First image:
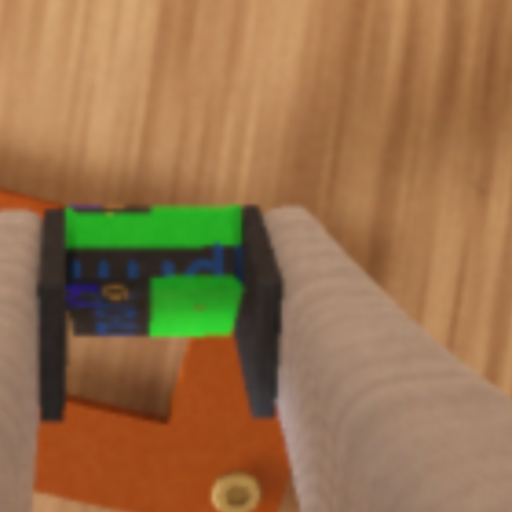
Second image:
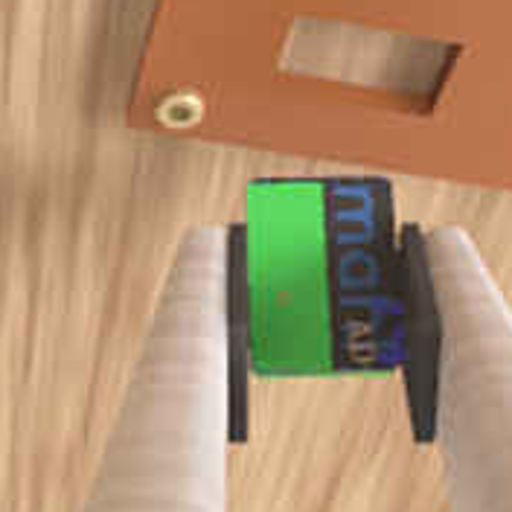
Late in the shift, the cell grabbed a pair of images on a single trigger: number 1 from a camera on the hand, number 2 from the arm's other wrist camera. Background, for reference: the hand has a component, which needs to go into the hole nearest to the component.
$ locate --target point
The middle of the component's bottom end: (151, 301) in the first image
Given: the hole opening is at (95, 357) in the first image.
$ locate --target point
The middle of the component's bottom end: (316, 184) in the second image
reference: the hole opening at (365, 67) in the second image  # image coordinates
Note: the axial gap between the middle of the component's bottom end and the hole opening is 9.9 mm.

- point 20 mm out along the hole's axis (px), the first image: (92, 404)
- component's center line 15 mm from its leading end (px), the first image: (153, 261)
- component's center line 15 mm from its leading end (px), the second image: (324, 321)
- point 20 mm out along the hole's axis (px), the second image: (383, 202)
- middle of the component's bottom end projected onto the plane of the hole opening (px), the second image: (311, 120)
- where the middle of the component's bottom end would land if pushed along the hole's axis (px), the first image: (149, 285)

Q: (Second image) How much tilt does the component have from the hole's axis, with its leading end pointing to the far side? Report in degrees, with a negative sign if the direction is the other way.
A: -26

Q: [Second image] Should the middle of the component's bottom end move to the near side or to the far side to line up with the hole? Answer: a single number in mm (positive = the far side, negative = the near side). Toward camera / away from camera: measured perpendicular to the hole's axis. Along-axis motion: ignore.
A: -7.9

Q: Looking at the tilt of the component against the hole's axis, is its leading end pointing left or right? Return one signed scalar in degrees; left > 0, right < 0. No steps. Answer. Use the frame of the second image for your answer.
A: -2

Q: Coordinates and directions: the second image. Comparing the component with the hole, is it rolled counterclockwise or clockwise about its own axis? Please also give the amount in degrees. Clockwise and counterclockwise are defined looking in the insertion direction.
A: 14° counterclockwise

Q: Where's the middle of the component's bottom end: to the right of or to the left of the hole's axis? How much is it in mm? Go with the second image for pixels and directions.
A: 7.0 mm left
